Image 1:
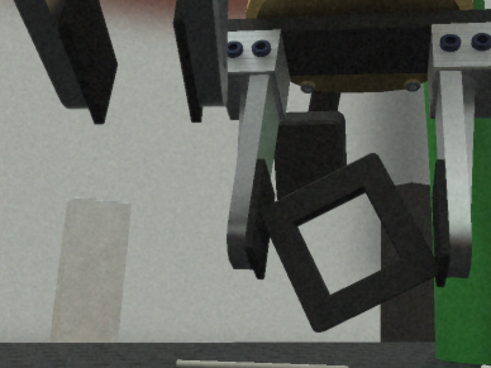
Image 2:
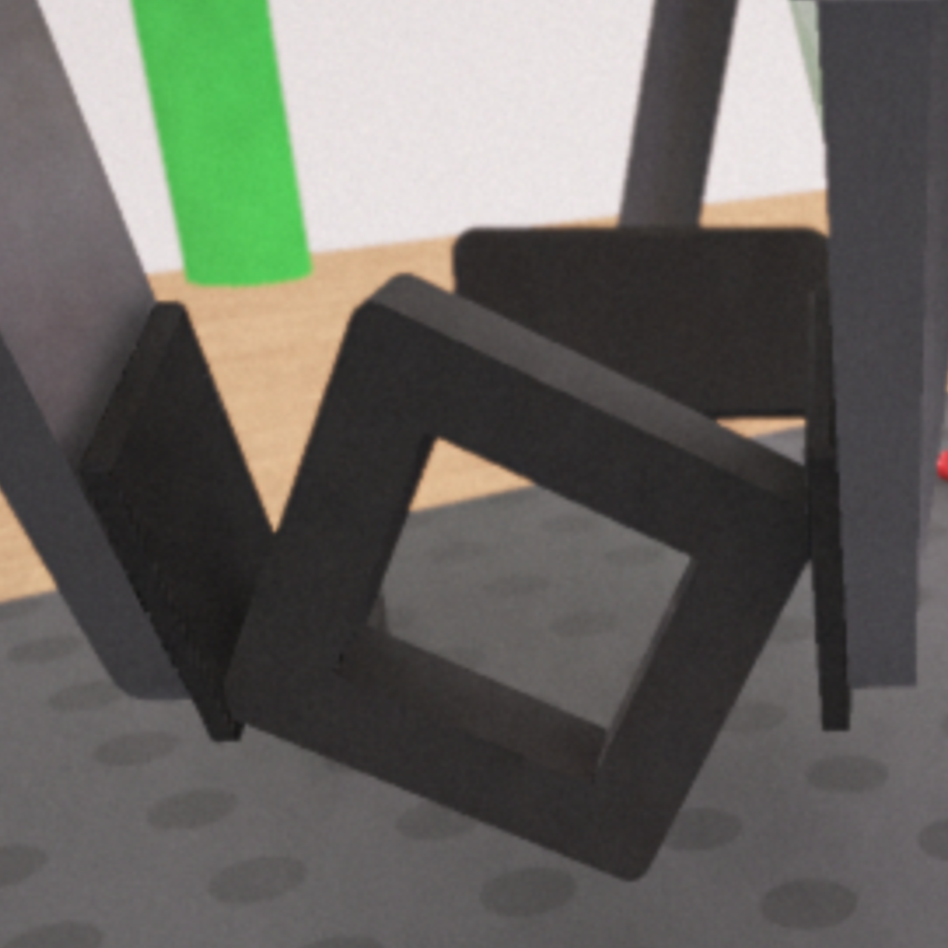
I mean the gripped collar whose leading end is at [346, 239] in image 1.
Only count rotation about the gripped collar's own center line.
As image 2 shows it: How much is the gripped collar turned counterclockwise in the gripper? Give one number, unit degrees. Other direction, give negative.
-28
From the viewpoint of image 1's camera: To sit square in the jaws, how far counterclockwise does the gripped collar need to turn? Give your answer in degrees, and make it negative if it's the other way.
-28
